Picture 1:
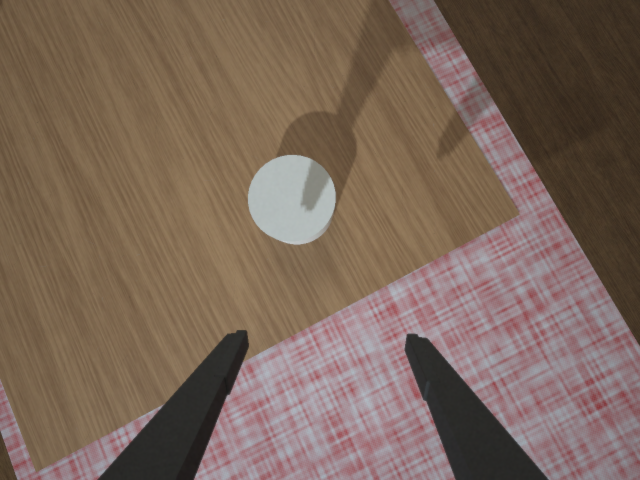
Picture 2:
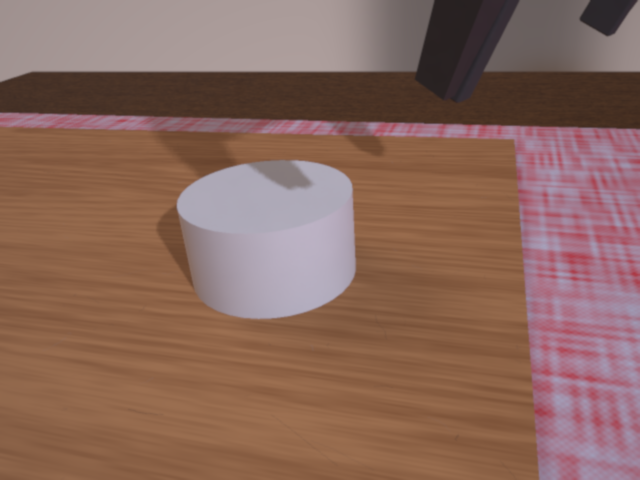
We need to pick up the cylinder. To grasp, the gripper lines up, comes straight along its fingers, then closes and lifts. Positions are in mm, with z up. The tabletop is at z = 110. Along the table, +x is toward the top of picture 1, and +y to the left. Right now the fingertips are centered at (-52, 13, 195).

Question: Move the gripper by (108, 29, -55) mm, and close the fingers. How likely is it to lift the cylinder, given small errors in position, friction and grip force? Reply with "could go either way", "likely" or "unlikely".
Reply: could go either way

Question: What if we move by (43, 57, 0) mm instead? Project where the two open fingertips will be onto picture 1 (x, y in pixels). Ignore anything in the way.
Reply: (139, 249) and (287, 251)

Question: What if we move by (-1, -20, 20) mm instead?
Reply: (282, 355) and (472, 360)

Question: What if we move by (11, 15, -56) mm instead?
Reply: (252, 297) and (358, 299)
